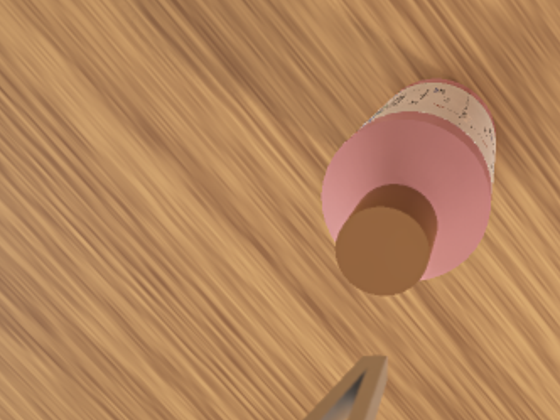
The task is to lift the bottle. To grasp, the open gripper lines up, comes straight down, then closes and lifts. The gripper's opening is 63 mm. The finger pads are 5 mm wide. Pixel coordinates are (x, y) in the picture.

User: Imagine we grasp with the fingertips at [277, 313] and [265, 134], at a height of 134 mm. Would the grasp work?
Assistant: No.
